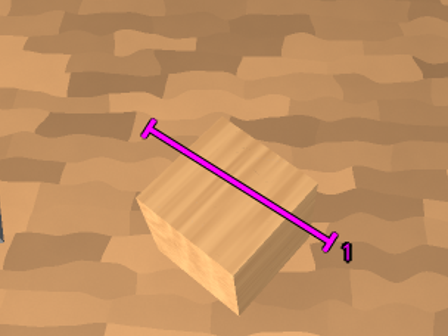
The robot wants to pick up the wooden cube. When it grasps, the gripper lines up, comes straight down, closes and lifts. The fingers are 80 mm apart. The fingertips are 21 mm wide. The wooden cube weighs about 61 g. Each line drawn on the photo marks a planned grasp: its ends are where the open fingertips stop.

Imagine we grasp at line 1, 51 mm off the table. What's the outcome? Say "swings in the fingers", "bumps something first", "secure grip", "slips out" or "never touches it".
never touches it
